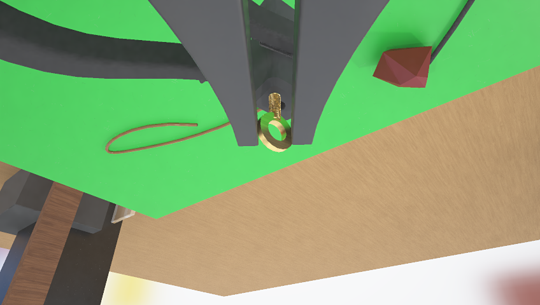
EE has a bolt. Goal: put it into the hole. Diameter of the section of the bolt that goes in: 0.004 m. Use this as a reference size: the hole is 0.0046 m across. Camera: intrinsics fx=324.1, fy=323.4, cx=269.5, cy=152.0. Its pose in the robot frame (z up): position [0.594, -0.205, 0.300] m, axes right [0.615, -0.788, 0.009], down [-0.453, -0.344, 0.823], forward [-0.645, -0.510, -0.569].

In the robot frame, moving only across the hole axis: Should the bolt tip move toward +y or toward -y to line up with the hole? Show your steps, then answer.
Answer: Move to the right ≈ 1.3 mm, along [0.65, -0.76, 0.00]
Move further from the camera ≈ 6.7 mm, along [-0.76, -0.65, 0.00]
y: 1.3 × -0.76 + 6.7 × -0.65 = -5.3 mm
=> -y
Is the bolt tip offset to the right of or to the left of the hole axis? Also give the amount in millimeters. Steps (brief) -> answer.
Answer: Leading end at [274, 96], hole at [278, 106]
Gap along the axis ≈ 1.7 mm
Pushed straight in, it lands at [274, 92]
Its miss has a component of 3.7 px to the left
Scale that way ≈ 2.84 px/mm
Offset = 3.7 / 2.84 = 1.3 mm
=> Left, 1.3 mm
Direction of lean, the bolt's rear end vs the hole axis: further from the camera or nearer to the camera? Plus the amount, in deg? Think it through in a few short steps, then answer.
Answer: Leading end at [274, 96]
20 mm back along its center line: [275, 146]
If it were straight, that would be at [276, 143]
The difference has a component of 3.1 px further from the camera
At about 1.92 px/mm, that's 3.1 / 1.92 = 1.6 mm
Its rear end leans asin(1.6 / 20) = 5° that way, so its leading end points nearer to the camera
=> Further, 5°
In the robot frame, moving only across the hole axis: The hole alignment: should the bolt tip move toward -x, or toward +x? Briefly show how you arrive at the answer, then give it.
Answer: Move to the right ≈ 1.3 mm, along [0.65, -0.76, 0.00]
Move further from the camera ≈ 6.7 mm, along [-0.76, -0.65, 0.00]
x: 1.3 × 0.65 + 6.7 × -0.76 = -4.2 mm
=> -x
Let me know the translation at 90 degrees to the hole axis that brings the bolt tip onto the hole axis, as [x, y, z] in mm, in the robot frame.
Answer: [-4.3, -5.4, 0.0]
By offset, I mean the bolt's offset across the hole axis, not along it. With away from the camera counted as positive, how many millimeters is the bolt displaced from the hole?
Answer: -6.7 mm
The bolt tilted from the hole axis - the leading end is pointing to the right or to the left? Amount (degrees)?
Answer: Right, 1°
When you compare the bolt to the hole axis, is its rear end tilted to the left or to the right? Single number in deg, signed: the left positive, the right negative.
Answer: 1
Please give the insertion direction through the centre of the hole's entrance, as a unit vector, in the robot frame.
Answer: [-0.01, 0.00, -1.00]
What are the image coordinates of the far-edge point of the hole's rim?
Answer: [278, 110]
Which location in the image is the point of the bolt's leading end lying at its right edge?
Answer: [280, 96]
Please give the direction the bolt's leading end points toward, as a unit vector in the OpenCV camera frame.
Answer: [0.00, -0.86, 0.50]
